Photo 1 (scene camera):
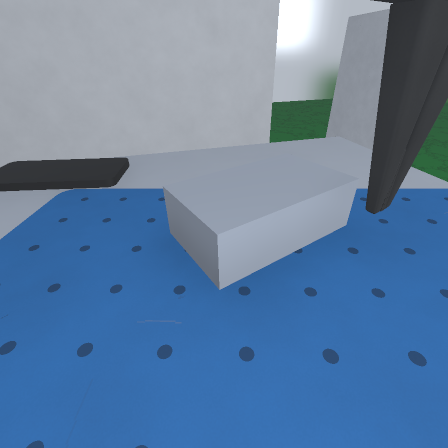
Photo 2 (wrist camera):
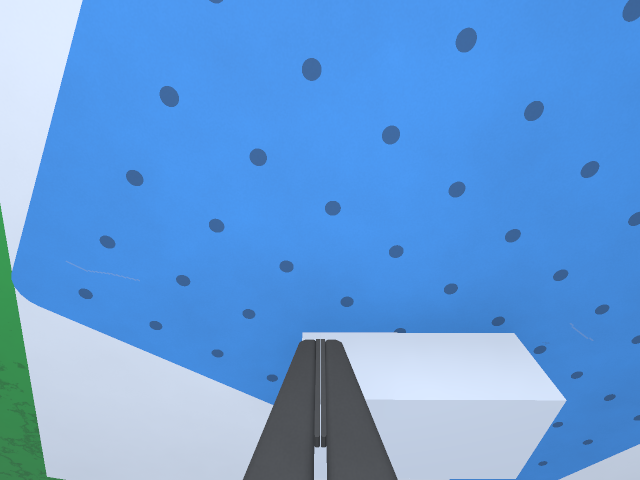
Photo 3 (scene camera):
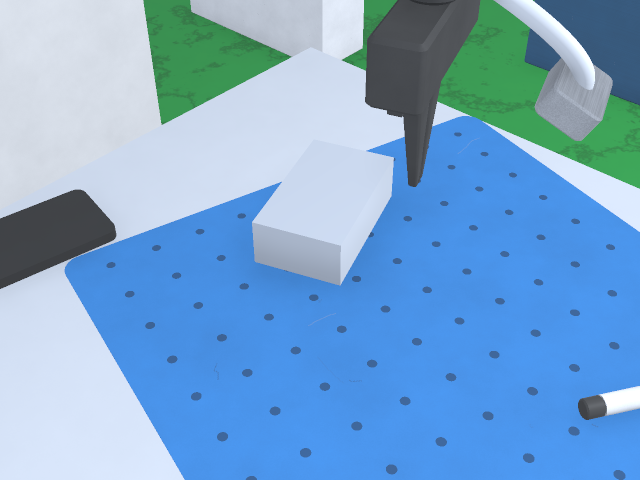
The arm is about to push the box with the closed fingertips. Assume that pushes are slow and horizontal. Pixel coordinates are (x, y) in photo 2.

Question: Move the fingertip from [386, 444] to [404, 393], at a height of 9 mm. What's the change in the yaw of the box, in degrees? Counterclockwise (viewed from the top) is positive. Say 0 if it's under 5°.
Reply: 0
